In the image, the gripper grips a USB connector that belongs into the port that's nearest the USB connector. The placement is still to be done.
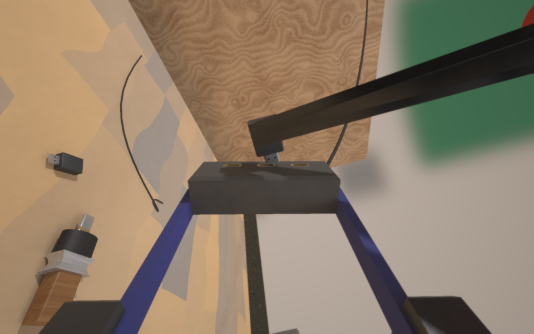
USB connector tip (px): [273, 162]
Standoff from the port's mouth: 1.1 mm
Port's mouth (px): [266, 165]
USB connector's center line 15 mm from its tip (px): [266, 137]
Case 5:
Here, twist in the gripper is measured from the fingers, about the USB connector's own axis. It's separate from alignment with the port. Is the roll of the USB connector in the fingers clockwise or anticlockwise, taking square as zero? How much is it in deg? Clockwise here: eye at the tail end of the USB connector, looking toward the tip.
Hard to tell from this view: probably between 15 deg anticlockwise and 46 deg anticlockwise. A closer look or another angle would help.
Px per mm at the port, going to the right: 1.8
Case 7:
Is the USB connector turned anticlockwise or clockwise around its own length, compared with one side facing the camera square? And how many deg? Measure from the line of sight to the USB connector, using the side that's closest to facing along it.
Can't tell exactly from this view: somewhere between 28 deg clockwise and 4 deg anticlockwise. A closer look or another angle would help.
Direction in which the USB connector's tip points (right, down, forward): [0.24, 0.86, 0.46]
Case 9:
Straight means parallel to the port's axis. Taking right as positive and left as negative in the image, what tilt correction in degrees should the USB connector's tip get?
-13°
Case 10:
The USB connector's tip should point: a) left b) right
a
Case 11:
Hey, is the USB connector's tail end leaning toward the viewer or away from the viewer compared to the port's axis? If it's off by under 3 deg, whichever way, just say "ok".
Toward
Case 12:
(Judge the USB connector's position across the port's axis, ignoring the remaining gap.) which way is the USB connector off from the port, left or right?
right
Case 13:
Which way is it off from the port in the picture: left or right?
Right
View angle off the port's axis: 71 deg
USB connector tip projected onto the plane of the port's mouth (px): [273, 164]
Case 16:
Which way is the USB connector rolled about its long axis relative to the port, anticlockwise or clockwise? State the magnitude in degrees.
Can't tell exactly from this view: probably between 25 deg clockwise and 6 deg anticlockwise. A closer look or another angle would help.
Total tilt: 16 deg
